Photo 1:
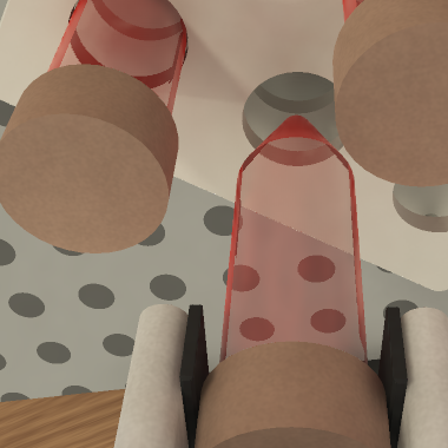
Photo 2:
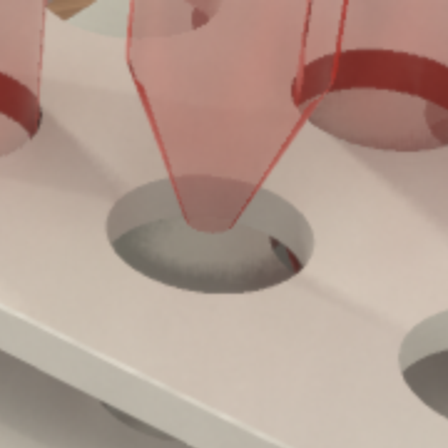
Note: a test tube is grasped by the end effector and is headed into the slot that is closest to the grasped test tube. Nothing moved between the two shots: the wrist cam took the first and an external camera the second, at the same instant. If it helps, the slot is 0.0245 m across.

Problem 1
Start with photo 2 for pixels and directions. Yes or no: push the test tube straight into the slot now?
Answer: Yes. It's lined up and straight, so guide it straight in.
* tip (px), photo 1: [296, 126]
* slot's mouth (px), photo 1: [297, 121]
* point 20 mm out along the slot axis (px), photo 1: [297, 176]
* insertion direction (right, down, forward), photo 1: [0.02, -0.68, 0.73]
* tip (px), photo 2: [209, 219]
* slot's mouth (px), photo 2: [210, 233]
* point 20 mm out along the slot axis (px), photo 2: [229, 84]
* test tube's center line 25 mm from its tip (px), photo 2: [234, 29]
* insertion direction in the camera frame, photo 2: [-0.03, 0.74, 0.67]
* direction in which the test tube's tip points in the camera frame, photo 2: [-0.03, 0.74, 0.67]
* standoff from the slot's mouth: 2.0 mm
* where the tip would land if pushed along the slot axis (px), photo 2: [207, 233]
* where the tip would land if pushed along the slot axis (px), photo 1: [296, 121]
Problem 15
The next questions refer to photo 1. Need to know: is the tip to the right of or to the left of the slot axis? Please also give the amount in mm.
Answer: left, 0.2 mm
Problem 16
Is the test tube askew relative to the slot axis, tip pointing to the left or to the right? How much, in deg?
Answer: 0.0°
